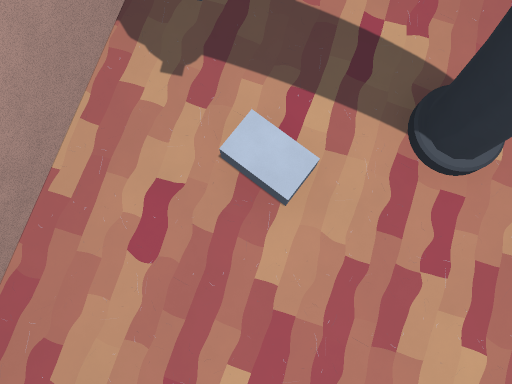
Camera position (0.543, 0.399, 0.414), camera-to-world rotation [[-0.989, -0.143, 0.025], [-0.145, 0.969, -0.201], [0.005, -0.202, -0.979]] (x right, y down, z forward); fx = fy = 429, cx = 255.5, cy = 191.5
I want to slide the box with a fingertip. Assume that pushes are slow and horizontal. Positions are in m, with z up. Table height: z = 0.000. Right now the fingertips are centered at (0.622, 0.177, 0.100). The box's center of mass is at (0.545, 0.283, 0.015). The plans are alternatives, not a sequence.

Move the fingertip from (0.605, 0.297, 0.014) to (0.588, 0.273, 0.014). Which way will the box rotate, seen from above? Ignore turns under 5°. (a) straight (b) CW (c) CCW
b

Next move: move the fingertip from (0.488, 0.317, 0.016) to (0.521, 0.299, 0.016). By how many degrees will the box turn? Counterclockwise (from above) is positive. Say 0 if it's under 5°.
0

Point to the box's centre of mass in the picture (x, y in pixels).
(268, 158)

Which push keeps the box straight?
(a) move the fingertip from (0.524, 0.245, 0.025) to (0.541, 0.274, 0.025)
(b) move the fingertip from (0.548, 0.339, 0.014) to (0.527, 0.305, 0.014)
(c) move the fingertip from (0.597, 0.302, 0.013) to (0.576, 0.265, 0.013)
(a)

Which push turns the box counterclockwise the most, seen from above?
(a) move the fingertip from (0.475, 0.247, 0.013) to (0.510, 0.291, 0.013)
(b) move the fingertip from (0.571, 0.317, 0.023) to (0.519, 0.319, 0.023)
(b)

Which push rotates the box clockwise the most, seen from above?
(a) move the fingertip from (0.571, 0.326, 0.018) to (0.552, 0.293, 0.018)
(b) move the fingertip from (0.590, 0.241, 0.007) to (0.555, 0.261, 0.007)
(b)

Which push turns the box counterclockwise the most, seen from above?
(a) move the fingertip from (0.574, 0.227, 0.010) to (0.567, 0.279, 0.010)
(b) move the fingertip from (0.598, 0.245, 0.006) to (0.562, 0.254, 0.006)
(a)
